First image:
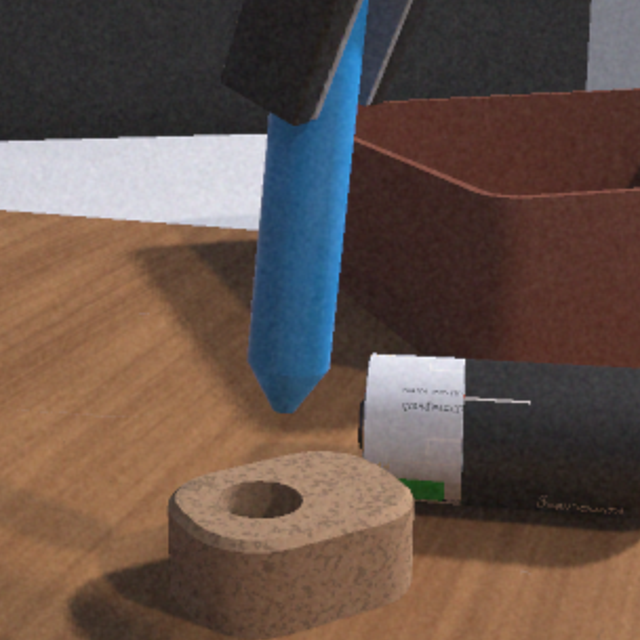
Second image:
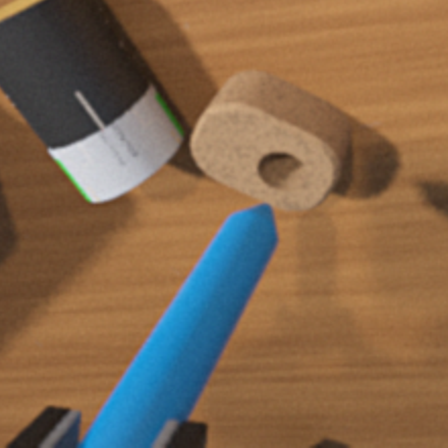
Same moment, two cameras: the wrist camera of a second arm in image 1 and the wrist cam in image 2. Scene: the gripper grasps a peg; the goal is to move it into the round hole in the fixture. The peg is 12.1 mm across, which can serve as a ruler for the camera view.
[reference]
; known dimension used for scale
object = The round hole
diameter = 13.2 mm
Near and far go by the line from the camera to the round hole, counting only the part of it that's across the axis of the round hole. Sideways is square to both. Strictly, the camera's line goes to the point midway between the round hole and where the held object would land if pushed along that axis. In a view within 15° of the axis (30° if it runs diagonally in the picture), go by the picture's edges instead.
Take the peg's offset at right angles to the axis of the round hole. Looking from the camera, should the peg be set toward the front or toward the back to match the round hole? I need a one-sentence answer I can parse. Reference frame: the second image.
It should be set toward the back.

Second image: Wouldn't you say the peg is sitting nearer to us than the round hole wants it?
Yes

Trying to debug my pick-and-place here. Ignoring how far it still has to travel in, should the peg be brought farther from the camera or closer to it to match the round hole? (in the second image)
Farther

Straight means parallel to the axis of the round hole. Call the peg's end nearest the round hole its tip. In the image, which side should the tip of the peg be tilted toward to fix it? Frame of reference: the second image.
Left

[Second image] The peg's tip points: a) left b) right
b

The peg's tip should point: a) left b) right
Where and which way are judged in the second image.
a

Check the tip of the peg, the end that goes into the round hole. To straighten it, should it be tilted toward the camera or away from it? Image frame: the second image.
Toward the camera

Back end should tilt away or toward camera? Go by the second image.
away

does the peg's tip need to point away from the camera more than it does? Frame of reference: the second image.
no
